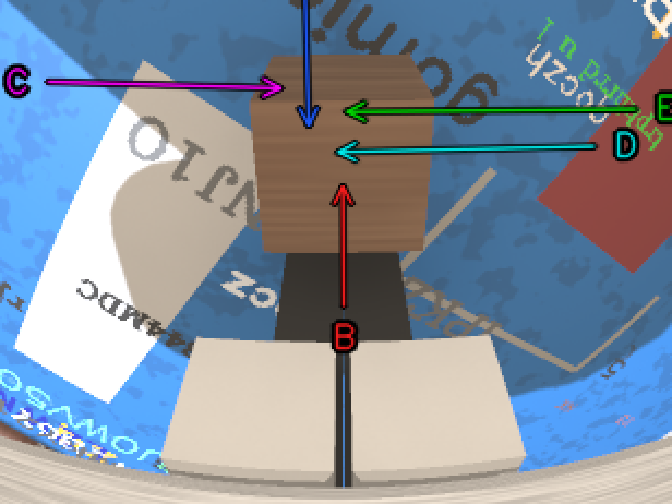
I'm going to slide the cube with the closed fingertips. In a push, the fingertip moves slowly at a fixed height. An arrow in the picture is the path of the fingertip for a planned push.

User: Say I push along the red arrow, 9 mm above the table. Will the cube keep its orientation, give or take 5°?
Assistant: Yes
